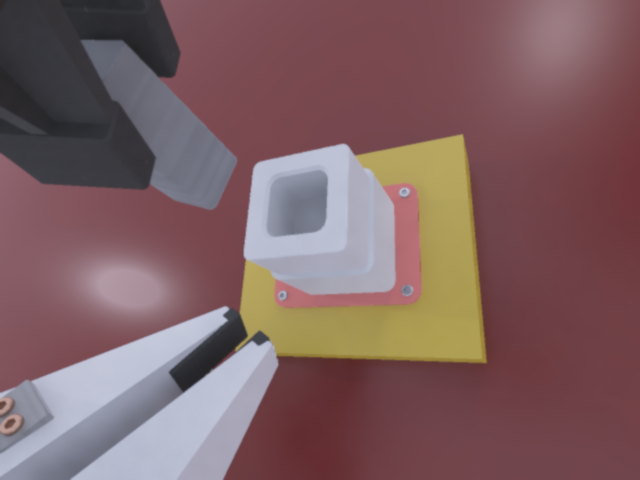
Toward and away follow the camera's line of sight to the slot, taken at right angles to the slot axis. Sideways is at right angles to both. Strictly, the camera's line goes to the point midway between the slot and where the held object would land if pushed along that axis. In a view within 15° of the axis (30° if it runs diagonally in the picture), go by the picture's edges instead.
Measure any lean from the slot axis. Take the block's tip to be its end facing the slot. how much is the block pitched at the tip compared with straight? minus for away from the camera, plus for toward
-3.4°

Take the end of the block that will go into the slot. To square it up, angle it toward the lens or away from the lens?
Toward the lens

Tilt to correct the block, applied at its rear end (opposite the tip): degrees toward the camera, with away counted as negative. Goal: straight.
-3.4°

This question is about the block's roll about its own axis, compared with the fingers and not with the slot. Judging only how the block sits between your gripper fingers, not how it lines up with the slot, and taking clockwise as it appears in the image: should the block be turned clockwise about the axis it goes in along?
No

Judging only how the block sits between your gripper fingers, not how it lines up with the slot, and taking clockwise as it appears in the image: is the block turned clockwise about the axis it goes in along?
Yes

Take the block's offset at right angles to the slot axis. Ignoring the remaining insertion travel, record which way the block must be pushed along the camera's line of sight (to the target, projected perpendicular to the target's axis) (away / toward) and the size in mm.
Toward, 15.8 mm

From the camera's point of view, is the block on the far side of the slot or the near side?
The far side

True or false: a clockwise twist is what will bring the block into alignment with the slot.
False

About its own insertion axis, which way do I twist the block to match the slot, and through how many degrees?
Counterclockwise, through 18.2 degrees.

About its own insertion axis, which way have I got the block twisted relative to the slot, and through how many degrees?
Clockwise, through 18.2 degrees.

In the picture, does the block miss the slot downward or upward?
It misses downward in the picture.

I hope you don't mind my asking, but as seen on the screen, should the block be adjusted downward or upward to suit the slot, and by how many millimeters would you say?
Upward, 12.0 mm

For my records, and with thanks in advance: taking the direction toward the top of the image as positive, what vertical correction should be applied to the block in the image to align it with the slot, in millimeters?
+12.0 mm

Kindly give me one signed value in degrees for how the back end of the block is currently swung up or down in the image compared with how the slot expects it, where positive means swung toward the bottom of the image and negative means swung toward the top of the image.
-4.5°

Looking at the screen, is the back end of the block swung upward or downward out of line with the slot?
upward
